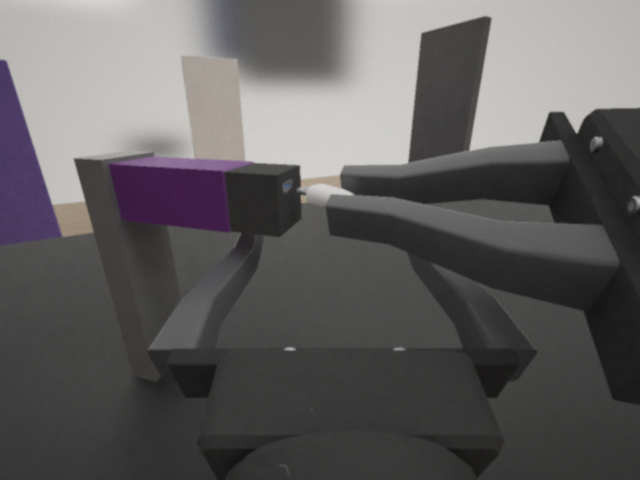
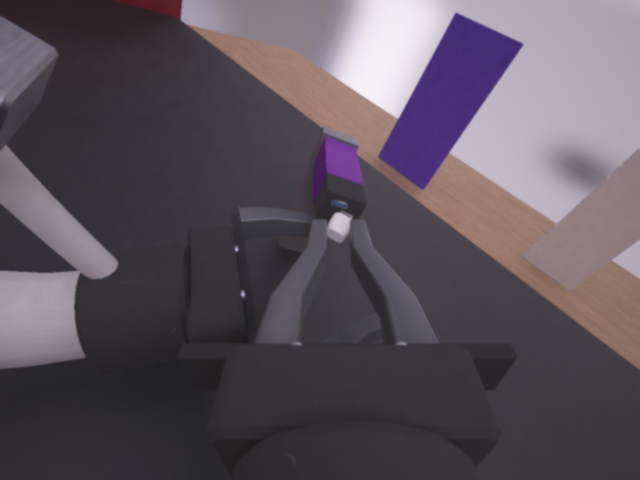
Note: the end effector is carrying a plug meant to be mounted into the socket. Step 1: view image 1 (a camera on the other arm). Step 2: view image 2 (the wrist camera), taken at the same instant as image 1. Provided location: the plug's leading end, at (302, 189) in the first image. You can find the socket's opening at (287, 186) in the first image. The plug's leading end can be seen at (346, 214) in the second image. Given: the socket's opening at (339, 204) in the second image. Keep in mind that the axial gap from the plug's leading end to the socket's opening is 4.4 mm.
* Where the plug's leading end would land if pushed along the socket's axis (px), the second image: (346, 210)
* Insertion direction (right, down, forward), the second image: [-0.02, -0.64, 0.77]
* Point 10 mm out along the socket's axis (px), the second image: (340, 214)
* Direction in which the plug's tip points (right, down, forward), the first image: [-0.80, -0.30, 0.53]
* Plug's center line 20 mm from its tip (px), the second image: (337, 231)
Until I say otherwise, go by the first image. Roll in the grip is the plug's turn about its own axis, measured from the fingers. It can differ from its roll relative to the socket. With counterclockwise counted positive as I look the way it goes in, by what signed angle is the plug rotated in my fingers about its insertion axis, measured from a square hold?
-24°
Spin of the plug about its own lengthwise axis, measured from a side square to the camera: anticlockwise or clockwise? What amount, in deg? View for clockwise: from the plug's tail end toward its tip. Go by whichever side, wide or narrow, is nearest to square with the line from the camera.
Anticlockwise, 18°
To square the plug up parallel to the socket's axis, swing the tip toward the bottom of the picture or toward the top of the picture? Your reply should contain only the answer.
Down
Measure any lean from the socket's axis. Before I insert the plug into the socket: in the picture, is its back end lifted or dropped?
Dropped
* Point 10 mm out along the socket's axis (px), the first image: (310, 188)
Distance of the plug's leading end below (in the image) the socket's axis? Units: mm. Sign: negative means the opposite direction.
1
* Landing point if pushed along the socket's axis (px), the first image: (292, 189)
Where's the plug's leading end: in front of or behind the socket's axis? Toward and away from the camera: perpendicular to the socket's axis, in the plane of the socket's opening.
Behind
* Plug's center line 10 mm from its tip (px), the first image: (320, 194)
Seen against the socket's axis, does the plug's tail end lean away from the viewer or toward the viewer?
Toward
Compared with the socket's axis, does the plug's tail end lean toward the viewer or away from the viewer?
Toward
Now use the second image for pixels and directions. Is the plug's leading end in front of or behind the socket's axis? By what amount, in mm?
Behind, 5 mm
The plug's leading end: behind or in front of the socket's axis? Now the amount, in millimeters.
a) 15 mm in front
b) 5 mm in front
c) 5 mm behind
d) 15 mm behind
c
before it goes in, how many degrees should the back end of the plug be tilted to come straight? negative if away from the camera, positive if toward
-6°
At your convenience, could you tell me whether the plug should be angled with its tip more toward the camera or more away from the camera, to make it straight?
Toward
